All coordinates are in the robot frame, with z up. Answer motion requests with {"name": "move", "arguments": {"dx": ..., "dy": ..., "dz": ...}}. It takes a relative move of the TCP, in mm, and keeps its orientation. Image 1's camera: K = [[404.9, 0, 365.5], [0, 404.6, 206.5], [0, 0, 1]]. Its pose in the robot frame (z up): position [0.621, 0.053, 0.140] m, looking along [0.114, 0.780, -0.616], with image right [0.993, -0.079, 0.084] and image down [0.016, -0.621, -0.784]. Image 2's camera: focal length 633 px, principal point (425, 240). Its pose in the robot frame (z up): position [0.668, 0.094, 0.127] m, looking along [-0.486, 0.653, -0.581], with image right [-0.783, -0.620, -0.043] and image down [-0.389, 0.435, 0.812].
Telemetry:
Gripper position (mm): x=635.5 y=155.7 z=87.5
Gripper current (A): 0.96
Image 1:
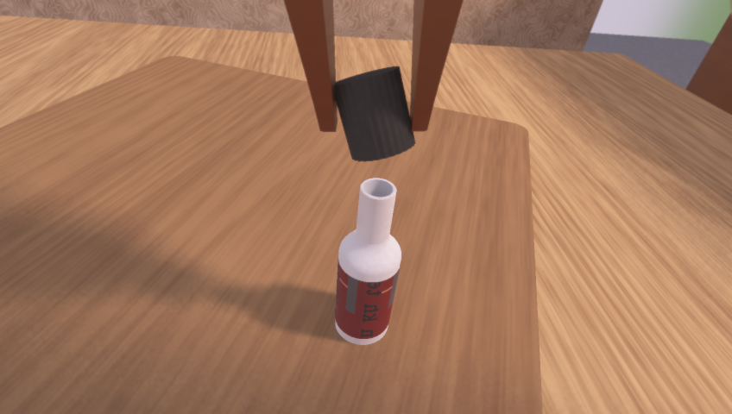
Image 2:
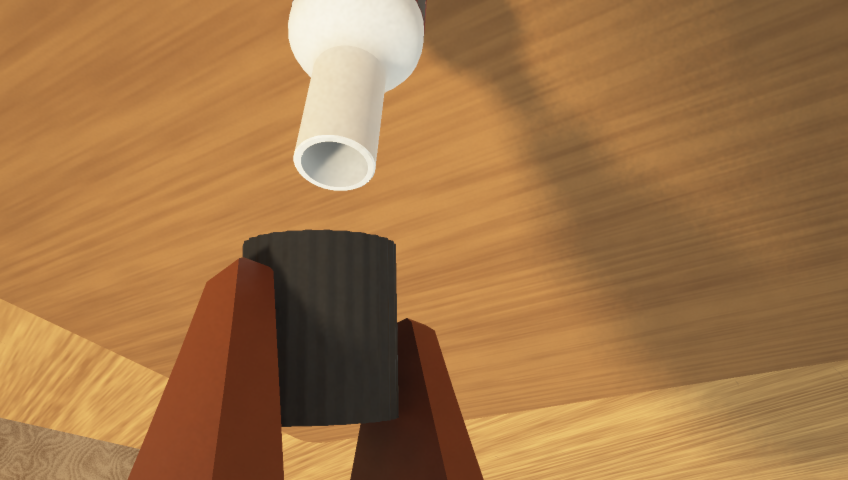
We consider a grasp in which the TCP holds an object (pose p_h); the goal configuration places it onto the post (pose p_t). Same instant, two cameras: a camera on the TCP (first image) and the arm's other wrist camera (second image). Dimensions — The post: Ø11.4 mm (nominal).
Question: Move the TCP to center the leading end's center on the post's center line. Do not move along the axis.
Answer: {"name": "move", "arguments": {"dx": 0.0, "dy": 0.0, "dz": 0.0}}

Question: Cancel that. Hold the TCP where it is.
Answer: {"name": "move", "arguments": {"dx": 0.0, "dy": 0.0, "dz": 0.0}}

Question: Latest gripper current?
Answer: 0.96 A
